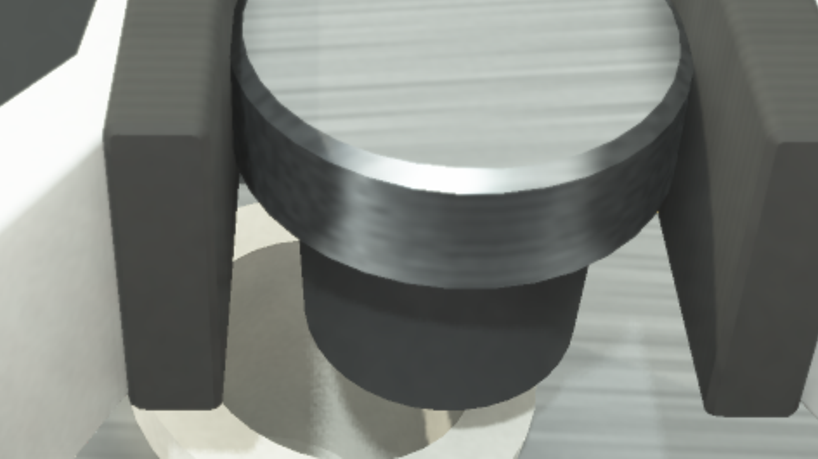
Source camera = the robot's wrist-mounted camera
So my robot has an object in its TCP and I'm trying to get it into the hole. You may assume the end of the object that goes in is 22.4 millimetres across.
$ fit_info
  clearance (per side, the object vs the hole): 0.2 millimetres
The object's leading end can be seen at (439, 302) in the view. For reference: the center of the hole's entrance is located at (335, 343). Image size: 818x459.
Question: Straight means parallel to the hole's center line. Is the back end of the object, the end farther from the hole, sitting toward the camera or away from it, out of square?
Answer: Toward the camera

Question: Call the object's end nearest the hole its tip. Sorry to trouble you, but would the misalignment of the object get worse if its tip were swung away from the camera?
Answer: Yes

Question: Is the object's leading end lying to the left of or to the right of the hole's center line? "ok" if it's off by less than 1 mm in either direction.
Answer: Right

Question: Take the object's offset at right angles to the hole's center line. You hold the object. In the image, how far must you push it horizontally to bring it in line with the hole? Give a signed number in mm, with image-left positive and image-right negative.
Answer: +6.8 mm

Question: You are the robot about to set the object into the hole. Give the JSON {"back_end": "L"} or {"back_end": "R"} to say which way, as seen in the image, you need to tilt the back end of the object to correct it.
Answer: {"back_end": "R"}

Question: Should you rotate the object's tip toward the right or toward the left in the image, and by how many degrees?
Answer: Toward the left, 10°

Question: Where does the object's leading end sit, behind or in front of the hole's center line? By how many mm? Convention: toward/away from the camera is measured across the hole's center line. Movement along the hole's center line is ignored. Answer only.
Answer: 1.8 mm behind

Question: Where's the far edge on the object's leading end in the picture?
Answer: (462, 211)

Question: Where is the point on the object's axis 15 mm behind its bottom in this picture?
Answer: (449, 158)

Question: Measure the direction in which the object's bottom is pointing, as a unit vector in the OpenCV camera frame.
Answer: [0.00, 0.81, 0.59]

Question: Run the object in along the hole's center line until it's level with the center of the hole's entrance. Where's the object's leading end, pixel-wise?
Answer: (422, 353)

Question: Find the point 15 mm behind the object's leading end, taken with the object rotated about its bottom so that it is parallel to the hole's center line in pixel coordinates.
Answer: (486, 159)
